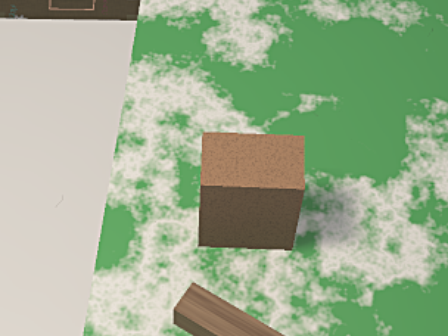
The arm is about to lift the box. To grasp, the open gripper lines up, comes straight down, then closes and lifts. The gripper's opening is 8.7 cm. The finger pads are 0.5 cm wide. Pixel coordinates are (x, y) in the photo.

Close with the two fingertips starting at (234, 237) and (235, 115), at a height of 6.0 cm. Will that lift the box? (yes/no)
yes
